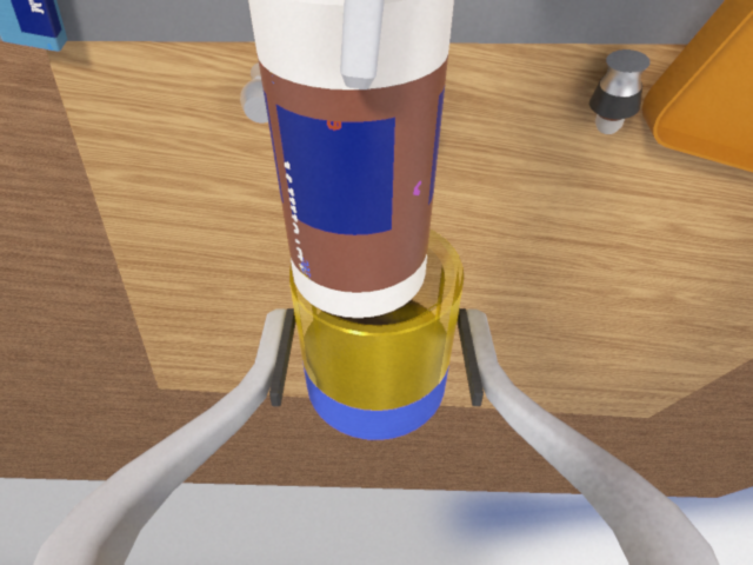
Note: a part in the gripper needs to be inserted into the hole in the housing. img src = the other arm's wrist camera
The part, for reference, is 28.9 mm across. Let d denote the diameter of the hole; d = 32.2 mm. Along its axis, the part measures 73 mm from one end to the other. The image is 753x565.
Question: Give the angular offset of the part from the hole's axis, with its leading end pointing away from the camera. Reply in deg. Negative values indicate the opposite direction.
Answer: 2
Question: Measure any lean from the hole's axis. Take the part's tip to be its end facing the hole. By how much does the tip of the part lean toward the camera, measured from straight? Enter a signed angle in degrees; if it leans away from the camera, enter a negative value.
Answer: -2°
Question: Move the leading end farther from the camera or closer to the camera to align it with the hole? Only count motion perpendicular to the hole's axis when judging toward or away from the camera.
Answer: farther
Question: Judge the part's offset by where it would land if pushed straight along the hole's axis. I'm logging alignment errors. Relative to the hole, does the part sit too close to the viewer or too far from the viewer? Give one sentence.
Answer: It sits too close to the viewer.
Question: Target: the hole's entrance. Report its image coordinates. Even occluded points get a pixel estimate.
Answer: [376, 267]
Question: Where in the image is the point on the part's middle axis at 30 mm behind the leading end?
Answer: [356, 155]
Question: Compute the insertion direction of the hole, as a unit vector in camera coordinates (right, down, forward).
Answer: [0.00, 0.71, 0.70]
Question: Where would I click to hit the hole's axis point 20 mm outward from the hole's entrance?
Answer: [377, 195]
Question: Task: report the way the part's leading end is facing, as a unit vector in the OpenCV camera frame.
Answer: [0.00, 0.69, 0.72]
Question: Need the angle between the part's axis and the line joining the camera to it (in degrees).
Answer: 45°
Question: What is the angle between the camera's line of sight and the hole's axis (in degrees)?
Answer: 47°
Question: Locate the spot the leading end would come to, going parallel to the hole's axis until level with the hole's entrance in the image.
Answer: [359, 281]
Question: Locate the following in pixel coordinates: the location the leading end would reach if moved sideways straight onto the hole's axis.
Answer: [376, 259]
